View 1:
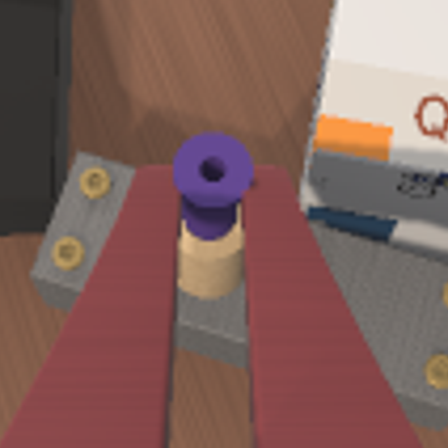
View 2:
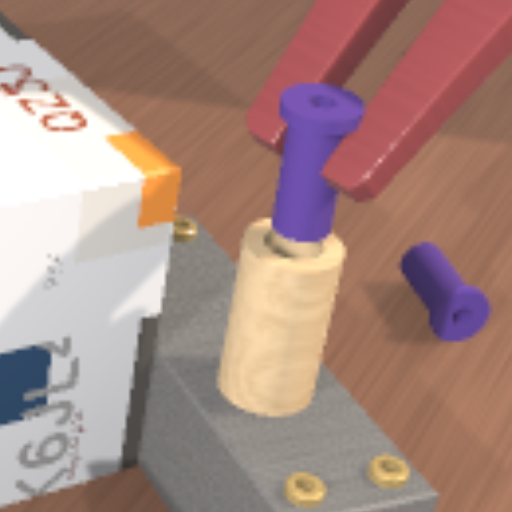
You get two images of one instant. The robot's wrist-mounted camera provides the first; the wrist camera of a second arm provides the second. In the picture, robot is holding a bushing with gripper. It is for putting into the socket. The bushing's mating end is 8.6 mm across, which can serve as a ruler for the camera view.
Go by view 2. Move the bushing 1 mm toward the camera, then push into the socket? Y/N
Yes. It's already straight, so go ahead.
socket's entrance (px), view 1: (209,214)
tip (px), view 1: (209,214)
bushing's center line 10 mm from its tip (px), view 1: (211,192)
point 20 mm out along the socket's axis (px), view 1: (210,172)
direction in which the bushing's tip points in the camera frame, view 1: [-0.03, 0.43, 0.90]
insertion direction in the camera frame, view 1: [-0.01, 0.42, 0.91]
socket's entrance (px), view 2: (294,244)
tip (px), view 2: (301,227)
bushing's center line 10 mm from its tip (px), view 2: (311,165)
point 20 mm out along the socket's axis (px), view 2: (320,118)
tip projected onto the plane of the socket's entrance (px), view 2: (297,242)
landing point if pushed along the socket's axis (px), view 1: (209,219)
